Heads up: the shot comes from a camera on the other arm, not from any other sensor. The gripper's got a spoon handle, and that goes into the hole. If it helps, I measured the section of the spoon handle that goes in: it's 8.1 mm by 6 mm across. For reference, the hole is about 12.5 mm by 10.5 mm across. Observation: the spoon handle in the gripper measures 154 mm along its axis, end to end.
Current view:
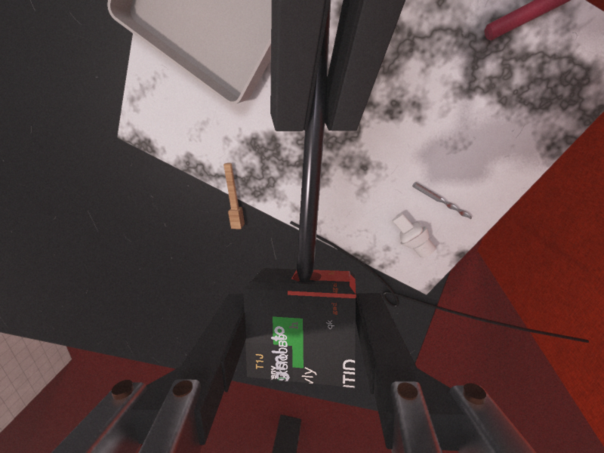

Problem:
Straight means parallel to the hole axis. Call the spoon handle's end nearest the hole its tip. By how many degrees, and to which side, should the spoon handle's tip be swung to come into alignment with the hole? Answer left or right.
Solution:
4.2 degrees, right

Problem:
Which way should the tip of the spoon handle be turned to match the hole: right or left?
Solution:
Right

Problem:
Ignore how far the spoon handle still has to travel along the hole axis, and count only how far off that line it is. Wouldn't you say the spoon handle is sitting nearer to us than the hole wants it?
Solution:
Yes

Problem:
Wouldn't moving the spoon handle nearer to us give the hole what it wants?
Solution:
No

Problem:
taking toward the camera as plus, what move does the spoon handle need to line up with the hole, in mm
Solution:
-4 mm

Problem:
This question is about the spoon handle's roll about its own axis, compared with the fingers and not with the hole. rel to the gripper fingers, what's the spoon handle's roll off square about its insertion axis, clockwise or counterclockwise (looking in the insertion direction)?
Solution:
clockwise

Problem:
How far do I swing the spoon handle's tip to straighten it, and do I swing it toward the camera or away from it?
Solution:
6.9°, toward the camera

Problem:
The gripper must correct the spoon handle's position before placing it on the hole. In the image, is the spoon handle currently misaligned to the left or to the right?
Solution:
To the left
